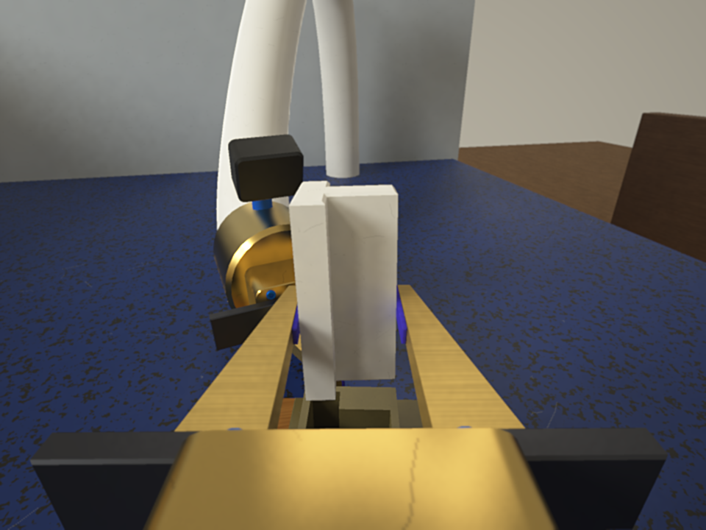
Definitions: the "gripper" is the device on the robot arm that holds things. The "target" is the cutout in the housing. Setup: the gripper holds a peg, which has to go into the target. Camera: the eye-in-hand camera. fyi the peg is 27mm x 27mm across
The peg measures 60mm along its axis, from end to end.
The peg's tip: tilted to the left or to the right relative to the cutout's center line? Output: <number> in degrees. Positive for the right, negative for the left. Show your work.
Tip at [351, 372]
50 mm back along its center line: [346, 223]
If it were straight, that would be at [351, 227]
The difference has a component of 4.4 px to the left
At about 3.65 px/mm, that's 4.4 / 3.65 = 1.2 mm
Its top leans asin(1.2 / 50) = 1° that way, so its tip points to the right
So: 1
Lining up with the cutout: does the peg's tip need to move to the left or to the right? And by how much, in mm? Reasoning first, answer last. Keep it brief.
Tip at [351, 372], cutout at [348, 422]
Gap along the axis ≈ 21.1 mm
Pushed straight in, it lands at [351, 420]
Its miss has a component of 3.0 px to the right
Scale that way ≈ 2.89 px/mm
Offset = 3.0 / 2.89 = 1.0 mm
So: left, 1.0 mm
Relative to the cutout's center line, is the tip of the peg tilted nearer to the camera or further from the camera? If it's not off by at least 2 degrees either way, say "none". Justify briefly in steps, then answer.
Tip at [351, 372]
50 mm back along its center line: [346, 223]
If it were straight, that would be at [351, 227]
The difference has a component of 3.8 px further from the camera
At about 1.27 px/mm, that's 3.8 / 1.27 = 3.0 mm
Its top leans asin(3.0 / 50) = 3° that way, so its tip points nearer to the camera
So: nearer
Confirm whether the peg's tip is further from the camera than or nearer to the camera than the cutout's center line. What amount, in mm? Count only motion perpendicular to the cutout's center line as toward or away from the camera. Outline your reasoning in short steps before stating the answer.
Tip at [351, 372], cutout at [348, 422]
Gap along the axis ≈ 21.1 mm
Pushed straight in, it lands at [351, 420]
Its miss has a component of 2.4 px further from the camera
Scale that way ≈ 2.3 px/mm
Offset = 2.4 / 2.3 = 1.0 mm
So: further, 1.0 mm
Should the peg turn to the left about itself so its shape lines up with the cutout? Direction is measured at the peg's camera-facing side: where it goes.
yes
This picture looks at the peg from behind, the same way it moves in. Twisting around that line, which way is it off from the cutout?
Counterclockwise.
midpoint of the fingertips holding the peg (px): [349, 290]
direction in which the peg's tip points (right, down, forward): [0.03, 0.93, 0.37]
